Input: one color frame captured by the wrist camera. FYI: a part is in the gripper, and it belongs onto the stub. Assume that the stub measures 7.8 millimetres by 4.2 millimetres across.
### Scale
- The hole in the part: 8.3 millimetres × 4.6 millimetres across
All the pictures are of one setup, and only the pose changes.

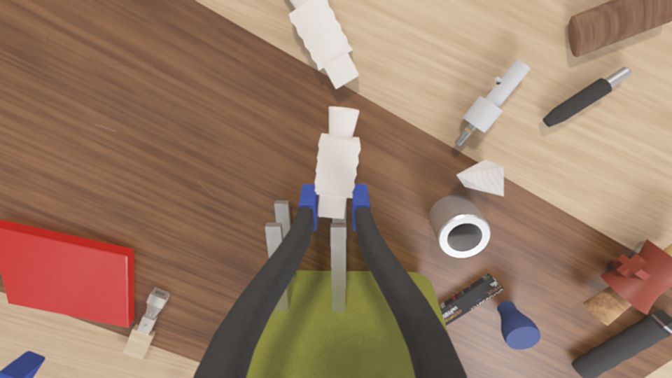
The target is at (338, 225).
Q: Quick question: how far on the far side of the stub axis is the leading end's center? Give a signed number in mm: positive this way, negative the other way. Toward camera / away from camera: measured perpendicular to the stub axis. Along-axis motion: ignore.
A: +0.1
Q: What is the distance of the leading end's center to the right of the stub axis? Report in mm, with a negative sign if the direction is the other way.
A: -3.8
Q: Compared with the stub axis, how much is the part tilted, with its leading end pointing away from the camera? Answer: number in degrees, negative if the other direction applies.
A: 0
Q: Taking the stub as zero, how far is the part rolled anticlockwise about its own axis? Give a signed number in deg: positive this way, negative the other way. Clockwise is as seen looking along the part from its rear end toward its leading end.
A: +1
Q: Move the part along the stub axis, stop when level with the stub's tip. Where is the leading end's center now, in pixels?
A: (331, 225)

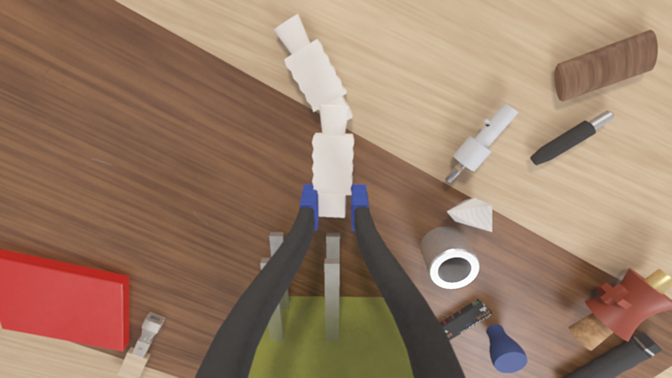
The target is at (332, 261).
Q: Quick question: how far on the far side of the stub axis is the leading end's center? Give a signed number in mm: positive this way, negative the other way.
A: +4.1
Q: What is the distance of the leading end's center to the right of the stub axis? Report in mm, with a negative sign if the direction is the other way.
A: +0.1
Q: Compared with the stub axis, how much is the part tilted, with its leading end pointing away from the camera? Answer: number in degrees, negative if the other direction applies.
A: -7
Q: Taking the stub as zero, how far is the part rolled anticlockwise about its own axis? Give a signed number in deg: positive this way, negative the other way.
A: -4
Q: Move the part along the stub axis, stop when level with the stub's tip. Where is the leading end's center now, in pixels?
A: (332, 256)

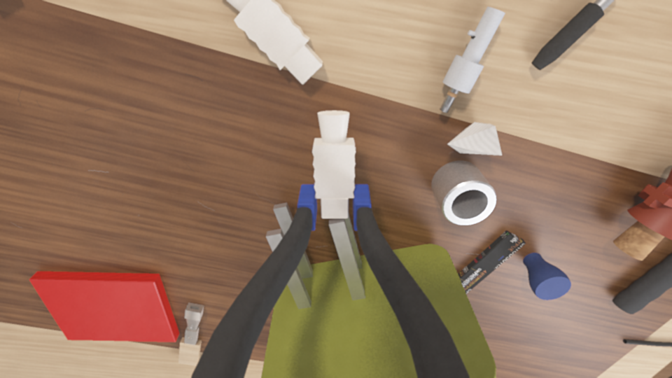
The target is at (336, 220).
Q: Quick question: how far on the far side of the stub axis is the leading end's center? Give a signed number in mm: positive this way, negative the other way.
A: +1.6
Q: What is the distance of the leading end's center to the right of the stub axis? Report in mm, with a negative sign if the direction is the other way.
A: +0.4
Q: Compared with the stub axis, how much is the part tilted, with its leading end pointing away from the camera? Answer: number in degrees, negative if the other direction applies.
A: +3
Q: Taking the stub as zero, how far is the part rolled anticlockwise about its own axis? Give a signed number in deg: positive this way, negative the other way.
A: -1
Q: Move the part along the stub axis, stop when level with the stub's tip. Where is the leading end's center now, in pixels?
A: (336, 218)

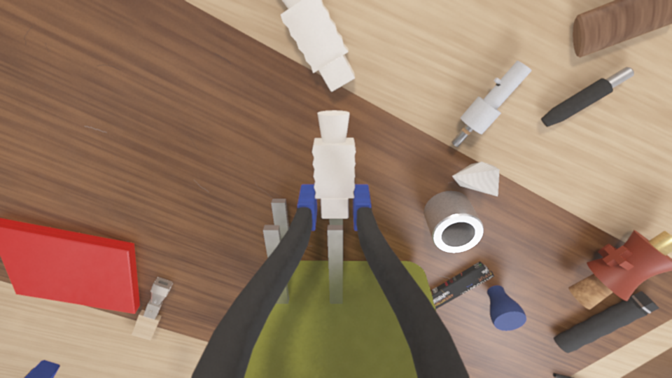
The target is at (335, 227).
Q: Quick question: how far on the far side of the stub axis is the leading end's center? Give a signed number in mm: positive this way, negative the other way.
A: 0.0
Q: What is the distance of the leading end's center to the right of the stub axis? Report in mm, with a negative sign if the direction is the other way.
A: 0.0
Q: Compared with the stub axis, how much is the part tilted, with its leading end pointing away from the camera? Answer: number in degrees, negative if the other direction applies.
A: 0
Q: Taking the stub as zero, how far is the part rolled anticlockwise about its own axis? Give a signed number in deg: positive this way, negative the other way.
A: 0
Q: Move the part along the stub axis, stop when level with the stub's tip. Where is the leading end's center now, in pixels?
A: (335, 227)

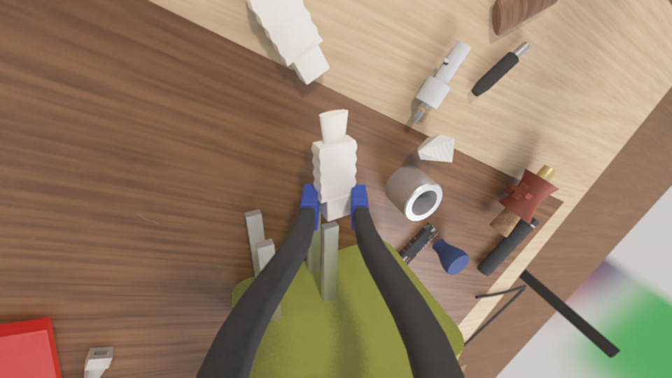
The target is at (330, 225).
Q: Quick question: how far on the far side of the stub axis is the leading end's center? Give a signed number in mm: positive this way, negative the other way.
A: +4.0
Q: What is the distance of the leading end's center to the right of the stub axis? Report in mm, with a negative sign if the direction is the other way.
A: +2.5
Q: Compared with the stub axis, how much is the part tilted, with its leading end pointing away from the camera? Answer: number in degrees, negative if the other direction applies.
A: -2
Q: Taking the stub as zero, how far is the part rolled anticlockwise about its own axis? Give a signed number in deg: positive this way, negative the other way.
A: +4
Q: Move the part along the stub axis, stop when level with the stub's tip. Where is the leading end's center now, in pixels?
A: (335, 220)

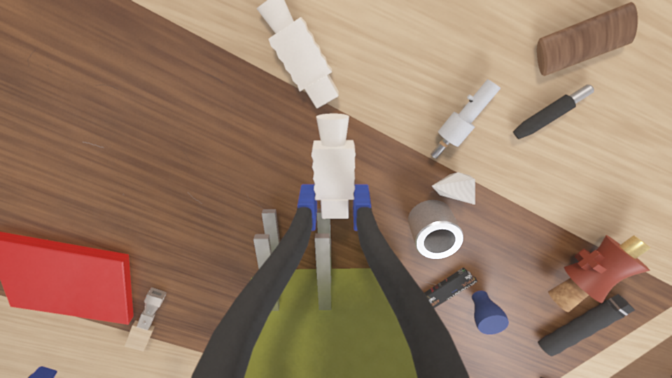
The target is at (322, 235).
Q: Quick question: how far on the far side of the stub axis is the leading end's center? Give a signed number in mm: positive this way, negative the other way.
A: -5.1
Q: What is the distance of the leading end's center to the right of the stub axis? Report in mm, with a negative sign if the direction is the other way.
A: +7.1
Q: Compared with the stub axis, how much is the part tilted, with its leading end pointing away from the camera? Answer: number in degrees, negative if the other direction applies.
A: +6
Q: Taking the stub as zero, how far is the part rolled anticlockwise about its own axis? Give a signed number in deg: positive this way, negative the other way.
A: -1
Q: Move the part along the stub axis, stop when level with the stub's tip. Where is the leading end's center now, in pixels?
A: (335, 241)

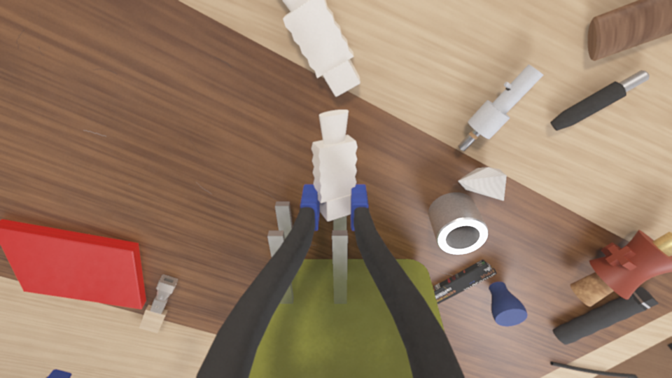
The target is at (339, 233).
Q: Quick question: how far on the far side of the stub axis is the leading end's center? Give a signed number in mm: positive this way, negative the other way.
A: +2.7
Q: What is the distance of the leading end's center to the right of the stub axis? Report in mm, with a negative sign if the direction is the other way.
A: -2.1
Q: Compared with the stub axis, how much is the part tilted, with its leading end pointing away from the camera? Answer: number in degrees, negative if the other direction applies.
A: -4
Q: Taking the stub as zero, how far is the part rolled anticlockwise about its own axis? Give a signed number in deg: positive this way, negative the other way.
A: +27
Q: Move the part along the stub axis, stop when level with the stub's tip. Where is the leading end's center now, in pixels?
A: (335, 229)

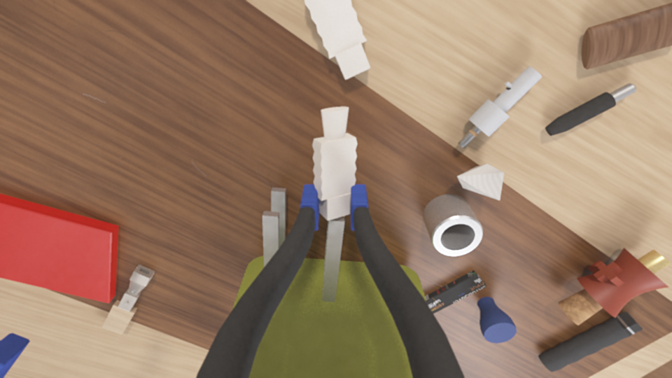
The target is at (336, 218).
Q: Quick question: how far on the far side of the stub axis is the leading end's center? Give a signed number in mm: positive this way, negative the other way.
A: -0.1
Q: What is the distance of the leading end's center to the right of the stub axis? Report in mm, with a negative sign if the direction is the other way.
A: -1.4
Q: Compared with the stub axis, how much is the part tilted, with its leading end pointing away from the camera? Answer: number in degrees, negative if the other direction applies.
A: -3
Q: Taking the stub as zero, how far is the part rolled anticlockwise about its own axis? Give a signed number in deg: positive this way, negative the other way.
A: +30
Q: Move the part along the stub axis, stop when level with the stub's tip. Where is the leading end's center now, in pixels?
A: (334, 218)
